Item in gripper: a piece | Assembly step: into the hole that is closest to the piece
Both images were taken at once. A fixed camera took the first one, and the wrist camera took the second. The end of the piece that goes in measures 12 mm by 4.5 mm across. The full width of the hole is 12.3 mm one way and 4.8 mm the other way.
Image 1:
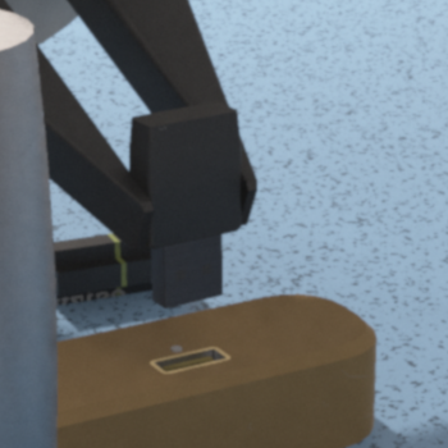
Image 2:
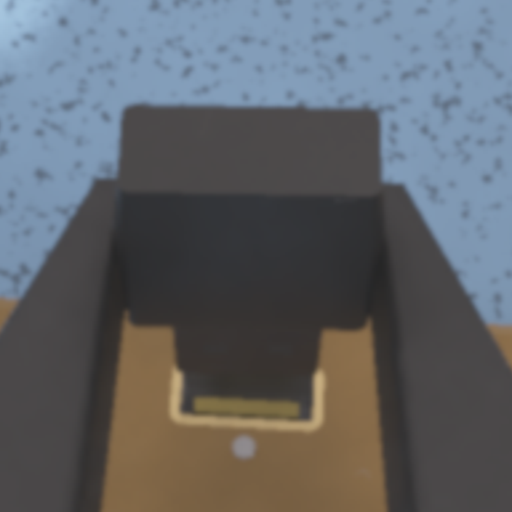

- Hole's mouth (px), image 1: (190, 360)
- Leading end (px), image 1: (187, 298)
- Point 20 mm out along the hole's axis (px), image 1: (189, 255)
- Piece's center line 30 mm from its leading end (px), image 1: (185, 134)
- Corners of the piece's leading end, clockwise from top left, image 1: (151, 301), (210, 287), (223, 295), (164, 309)
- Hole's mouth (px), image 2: (247, 394)
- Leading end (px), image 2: (247, 350)
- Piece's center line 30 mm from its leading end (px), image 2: (249, 176)
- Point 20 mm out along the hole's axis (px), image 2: (249, 297)
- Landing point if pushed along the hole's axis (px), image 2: (246, 403)
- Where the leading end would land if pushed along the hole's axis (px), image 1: (188, 358)

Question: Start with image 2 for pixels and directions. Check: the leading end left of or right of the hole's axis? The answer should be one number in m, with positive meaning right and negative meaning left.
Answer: -0.0001

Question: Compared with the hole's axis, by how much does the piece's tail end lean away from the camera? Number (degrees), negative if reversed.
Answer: -1

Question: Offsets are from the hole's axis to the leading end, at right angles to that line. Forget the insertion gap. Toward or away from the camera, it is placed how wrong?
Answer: Too much toward the camera

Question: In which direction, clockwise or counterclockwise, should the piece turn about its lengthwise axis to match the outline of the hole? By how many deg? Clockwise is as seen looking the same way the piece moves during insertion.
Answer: Clockwise, 2 degrees

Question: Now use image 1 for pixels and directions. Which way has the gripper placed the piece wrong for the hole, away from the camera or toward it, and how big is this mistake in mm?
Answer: Away from the camera, 0.8 mm.

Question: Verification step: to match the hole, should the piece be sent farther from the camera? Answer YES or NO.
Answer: NO
